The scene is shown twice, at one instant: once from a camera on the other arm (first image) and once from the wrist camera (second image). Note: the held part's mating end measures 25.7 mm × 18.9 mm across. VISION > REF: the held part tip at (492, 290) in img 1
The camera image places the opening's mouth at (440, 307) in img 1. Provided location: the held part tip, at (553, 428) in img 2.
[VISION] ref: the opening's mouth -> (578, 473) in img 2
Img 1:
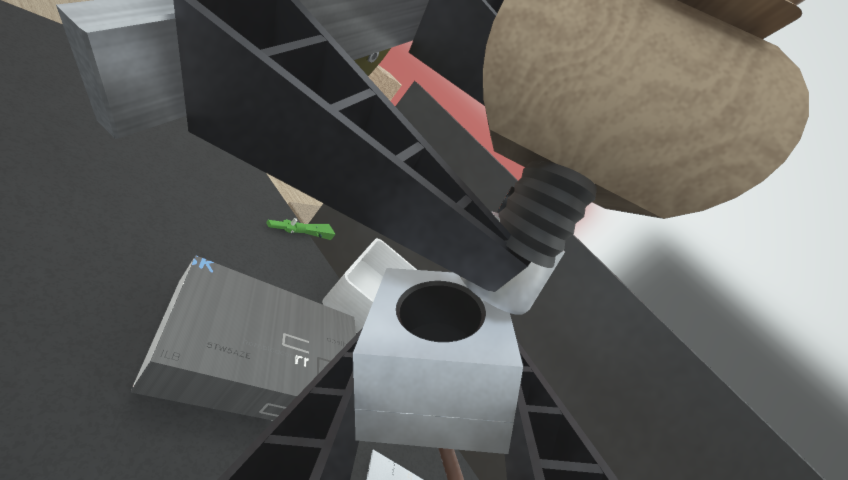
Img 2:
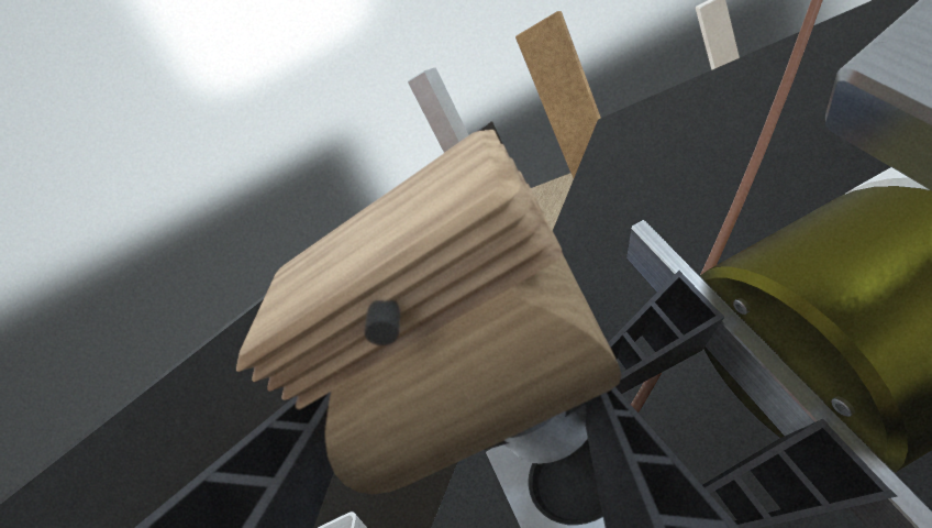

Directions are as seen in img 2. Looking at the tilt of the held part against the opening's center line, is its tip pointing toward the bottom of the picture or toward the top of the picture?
down
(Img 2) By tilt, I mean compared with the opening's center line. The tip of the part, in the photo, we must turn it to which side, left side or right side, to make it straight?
left
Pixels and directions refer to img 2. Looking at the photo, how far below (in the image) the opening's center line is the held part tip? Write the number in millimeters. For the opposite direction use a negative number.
-11.1
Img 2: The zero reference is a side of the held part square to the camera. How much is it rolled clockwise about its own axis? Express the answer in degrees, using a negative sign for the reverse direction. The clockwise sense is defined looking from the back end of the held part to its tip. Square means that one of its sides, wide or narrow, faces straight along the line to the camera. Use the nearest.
26
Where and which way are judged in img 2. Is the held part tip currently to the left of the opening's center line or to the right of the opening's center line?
left
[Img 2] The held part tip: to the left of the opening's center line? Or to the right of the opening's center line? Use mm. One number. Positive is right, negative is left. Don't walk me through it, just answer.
-5.2
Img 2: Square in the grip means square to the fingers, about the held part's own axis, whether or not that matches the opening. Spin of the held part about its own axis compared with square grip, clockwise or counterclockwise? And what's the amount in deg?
12 degrees counterclockwise
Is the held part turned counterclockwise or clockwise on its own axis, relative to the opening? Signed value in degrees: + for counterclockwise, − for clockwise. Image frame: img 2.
-10
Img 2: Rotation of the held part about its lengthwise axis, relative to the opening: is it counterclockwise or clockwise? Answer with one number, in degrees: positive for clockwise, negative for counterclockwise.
10
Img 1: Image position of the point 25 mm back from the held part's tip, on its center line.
(546, 198)
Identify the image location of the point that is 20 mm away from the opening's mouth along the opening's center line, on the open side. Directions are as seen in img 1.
(446, 232)
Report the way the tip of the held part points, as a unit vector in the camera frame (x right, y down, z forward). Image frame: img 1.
[-0.46, 0.86, 0.21]
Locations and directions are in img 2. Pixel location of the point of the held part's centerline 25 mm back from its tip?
(507, 382)
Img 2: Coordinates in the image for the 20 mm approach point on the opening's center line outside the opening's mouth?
(573, 467)
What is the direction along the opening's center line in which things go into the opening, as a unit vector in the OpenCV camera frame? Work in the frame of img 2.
[0.27, 0.48, 0.84]
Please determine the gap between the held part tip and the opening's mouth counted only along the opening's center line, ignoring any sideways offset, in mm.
5.9
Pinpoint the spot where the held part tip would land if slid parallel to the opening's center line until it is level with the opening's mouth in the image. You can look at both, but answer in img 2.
(555, 431)
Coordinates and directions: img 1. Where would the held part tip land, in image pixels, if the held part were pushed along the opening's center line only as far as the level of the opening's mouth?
(489, 311)
